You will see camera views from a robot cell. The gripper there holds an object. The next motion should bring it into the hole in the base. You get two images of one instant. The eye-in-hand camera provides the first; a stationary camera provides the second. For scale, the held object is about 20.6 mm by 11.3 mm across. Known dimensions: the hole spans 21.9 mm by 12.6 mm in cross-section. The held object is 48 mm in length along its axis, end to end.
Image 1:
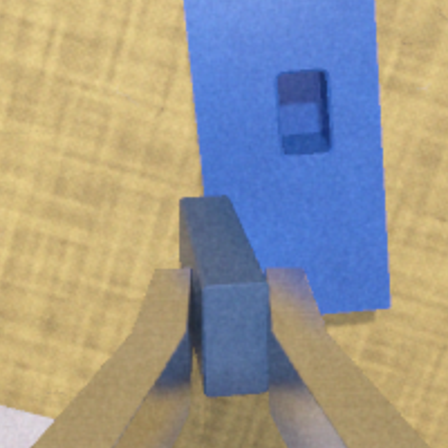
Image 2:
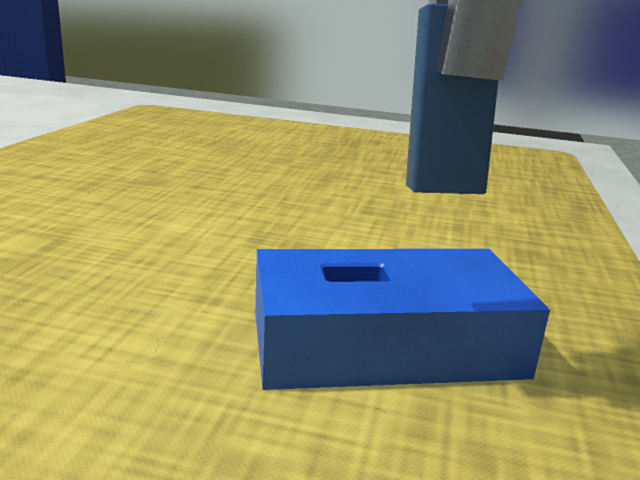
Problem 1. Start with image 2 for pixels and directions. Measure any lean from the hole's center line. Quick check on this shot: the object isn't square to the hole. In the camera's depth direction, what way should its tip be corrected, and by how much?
Away from the camera, 7.7°
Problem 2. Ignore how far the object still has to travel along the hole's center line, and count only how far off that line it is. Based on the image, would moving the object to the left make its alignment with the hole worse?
No
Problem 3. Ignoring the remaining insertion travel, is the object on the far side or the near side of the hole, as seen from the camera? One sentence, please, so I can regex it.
It is on the near side.
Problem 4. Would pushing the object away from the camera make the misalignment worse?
No
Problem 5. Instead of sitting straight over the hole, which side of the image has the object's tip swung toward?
Right
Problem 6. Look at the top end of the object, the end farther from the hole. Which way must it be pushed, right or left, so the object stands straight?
Right
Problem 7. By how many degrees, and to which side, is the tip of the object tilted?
2.6° to the right
